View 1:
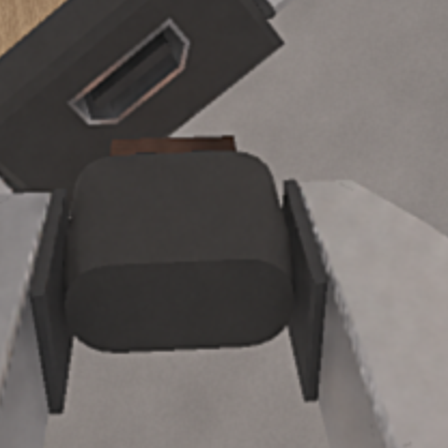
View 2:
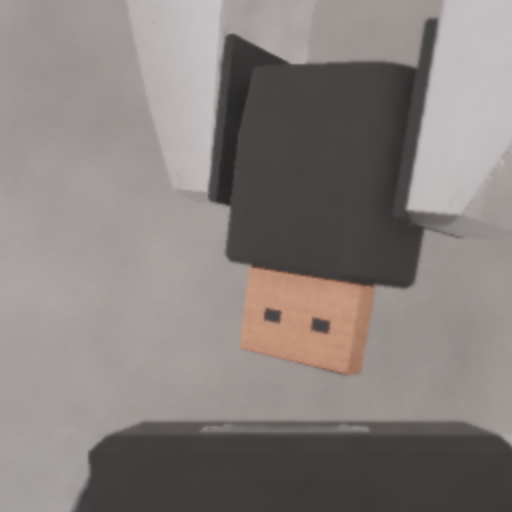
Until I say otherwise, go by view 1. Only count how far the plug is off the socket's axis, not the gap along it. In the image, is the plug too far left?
No

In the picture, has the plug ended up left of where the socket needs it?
No

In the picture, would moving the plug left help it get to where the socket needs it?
Yes

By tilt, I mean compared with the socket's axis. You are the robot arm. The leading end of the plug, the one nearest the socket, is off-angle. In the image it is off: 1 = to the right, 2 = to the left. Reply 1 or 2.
1

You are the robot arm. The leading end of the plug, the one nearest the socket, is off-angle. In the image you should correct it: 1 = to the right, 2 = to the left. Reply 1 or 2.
2

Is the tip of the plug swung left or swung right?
It's swung right.

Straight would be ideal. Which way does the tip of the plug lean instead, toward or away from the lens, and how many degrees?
Away from the lens, 5°

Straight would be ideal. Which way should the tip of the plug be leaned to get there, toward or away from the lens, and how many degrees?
Toward the lens, 5°

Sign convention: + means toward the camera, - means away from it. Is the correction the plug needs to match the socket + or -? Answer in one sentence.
The correction is +.

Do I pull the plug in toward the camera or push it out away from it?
Pull it in toward the camera, 7.8 mm.

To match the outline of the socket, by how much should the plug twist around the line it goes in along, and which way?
Anticlockwise, 36°.

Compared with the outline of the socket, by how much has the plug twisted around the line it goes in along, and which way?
Clockwise, 36°.
